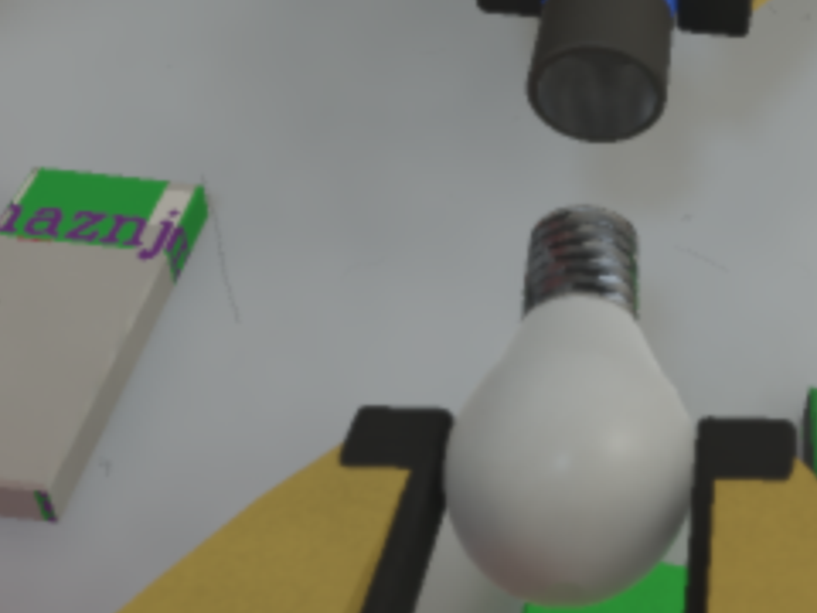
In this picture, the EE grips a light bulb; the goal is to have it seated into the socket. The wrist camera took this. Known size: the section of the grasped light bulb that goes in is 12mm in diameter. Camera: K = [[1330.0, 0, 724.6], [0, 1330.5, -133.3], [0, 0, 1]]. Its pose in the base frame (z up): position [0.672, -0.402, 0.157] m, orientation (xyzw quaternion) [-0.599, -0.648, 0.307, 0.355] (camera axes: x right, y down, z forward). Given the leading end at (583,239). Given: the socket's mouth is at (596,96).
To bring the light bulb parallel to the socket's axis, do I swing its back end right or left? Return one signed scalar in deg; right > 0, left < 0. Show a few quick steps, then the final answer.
Leading end at (583,239)
30 mm back along its center line: (568,508)
If it were straight, that would be at (544,508)
The difference has a component of 24.3 px right
At about 11.24 px/mm, that's 24.3 / 11.24 = 2.2 mm
Its back end leans asin(2.2 / 30) = 4° that way, so its leading end points left
Answer: -4
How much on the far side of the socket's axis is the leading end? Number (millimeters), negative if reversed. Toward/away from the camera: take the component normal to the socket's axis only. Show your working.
Leading end at (583,239), socket at (596,96)
Gap along the axis ≈ 15.4 mm
Pushed straight in, it lands at (599,133)
Its miss has a component of 36.9 px away from the camera
Scale that way ≈ 6.13 px/mm
Offset = 36.9 / 6.13 = 6.0 mm
Answer: 6.0
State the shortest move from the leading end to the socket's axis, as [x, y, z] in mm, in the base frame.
[0.1, -0.6, 6.1]
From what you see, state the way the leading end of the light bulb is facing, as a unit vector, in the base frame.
[-1.00, -0.07, 0.01]
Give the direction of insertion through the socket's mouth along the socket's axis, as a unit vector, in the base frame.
[-1.00, 0.00, 0.01]
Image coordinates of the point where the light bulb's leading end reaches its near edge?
(589,203)
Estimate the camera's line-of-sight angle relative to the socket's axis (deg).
45
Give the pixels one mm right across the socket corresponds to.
8.8
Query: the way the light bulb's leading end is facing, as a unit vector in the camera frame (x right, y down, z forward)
[-0.04, -0.57, 0.82]
